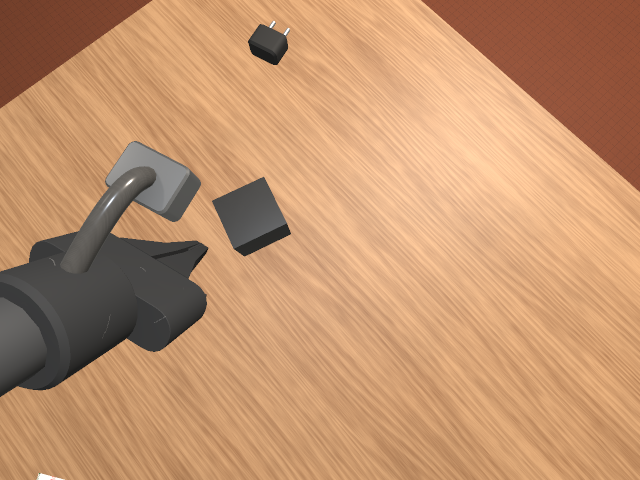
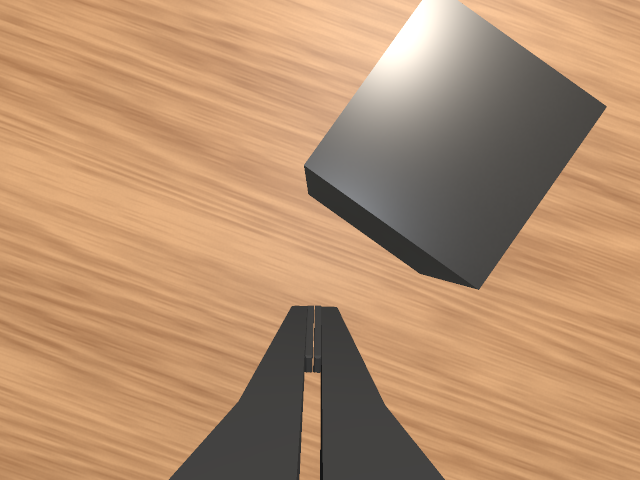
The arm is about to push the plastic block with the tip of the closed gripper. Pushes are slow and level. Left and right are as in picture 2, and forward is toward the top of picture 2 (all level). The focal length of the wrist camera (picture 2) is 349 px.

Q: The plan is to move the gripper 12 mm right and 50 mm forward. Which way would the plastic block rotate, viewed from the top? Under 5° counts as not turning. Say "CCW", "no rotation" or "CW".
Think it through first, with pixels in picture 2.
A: The push goes from [314, 312] to [352, 158].
In picture 2, it goes mostly up.
The center of mass is at [425, 159]. Projected to the push's height, it's at [416, 166].
The push's line passes left of the center of mass.
Pushing up, left of the center of mass, turns it clockwise.
Answer: CW

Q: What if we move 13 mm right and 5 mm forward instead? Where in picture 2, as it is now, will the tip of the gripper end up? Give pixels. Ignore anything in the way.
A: [354, 298]

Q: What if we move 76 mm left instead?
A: [79, 312]

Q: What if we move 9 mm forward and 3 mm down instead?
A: [314, 282]

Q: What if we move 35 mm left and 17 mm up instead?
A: [187, 324]
